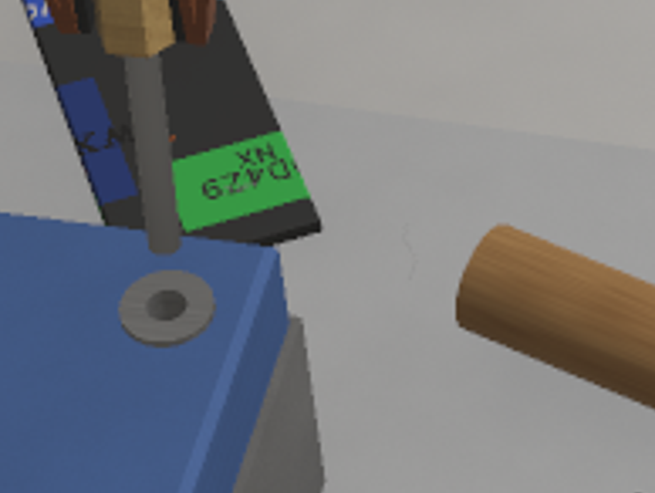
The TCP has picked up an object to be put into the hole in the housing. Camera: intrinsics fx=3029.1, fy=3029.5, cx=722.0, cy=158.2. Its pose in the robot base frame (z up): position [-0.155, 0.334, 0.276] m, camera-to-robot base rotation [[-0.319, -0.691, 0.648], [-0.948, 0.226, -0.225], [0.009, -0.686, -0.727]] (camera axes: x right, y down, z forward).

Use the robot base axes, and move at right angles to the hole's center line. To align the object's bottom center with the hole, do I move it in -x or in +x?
-x
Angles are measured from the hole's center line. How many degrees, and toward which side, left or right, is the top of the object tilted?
3 degrees, right
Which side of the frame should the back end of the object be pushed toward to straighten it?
Left
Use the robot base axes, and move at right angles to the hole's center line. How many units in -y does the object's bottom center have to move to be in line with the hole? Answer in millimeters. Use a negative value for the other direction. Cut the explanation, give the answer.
-2.2
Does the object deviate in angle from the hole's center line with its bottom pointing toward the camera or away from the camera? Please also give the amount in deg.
Toward, 8°
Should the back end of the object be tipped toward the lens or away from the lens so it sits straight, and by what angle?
Toward the lens, 8°
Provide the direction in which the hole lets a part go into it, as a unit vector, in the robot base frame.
[0.00, 0.00, -1.00]
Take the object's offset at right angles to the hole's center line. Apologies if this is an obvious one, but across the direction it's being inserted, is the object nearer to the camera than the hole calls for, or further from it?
further
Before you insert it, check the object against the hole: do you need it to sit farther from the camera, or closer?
Closer
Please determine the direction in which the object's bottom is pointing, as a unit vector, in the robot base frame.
[-0.13, 0.06, -0.99]
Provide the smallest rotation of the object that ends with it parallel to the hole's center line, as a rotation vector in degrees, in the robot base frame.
[-3, -7, 0]
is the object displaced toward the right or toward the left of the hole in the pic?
toward the right
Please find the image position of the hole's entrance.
x=166, y=305
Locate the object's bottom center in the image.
x=165, y=244
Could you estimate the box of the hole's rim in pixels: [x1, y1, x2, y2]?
[146, 290, 187, 321]
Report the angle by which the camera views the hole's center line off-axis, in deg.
42°
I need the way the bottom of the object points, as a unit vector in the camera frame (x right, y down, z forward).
[-0.02, 0.78, 0.62]
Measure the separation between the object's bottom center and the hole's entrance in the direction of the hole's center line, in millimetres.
2.2 mm
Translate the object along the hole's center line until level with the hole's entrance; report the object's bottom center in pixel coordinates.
x=166, y=254
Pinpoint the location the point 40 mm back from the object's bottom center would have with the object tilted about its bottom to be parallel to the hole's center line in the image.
x=131, y=64
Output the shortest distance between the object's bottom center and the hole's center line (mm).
10.7 mm
